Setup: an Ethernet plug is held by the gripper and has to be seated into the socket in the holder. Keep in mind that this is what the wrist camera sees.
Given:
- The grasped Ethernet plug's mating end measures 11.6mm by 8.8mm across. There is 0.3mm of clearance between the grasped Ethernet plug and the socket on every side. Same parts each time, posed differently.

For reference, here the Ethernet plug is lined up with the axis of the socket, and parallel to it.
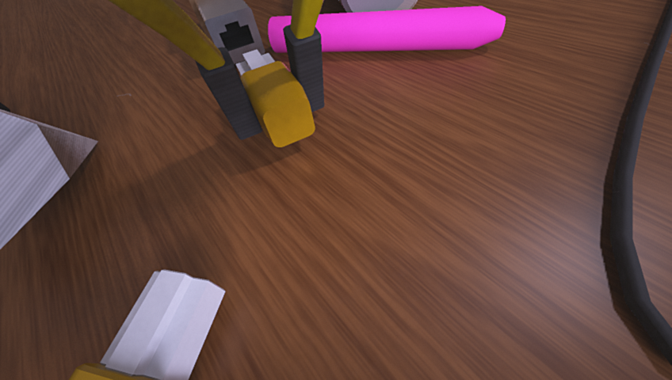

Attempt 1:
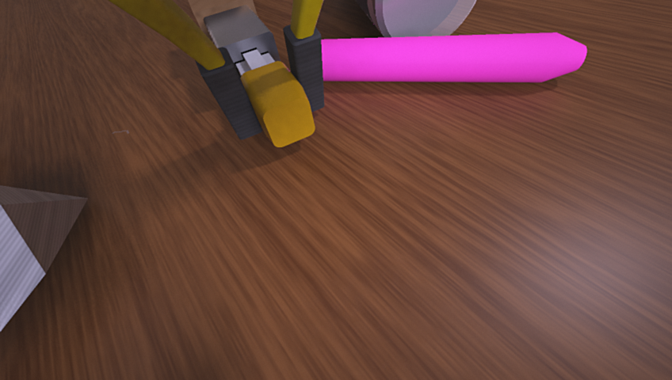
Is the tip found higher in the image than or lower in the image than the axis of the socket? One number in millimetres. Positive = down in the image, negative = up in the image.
0

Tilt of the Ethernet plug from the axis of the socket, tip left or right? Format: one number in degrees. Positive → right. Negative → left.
0

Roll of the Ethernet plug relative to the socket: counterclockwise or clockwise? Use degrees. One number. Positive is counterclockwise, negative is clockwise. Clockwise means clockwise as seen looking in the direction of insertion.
0

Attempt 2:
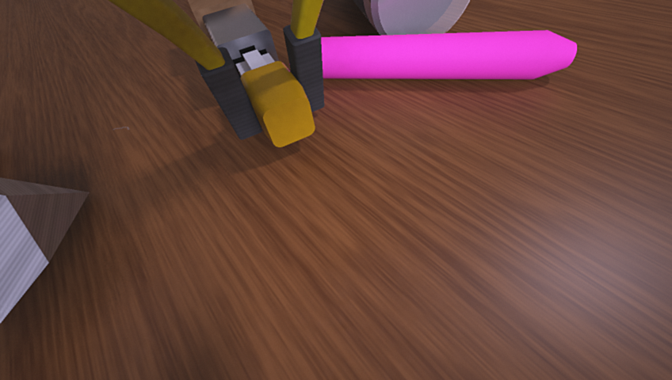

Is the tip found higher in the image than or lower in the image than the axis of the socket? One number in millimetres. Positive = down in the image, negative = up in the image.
0

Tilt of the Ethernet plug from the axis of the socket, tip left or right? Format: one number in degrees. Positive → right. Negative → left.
0

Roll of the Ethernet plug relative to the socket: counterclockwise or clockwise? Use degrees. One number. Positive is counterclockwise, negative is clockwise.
0

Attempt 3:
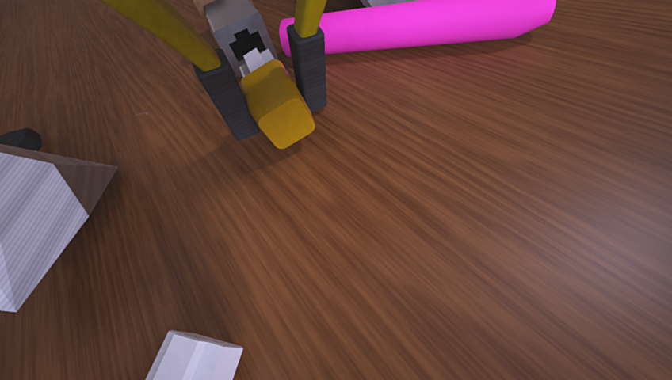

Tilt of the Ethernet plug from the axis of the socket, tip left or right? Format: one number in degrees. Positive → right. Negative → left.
2

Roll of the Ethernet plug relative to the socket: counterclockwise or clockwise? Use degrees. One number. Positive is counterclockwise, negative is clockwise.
8
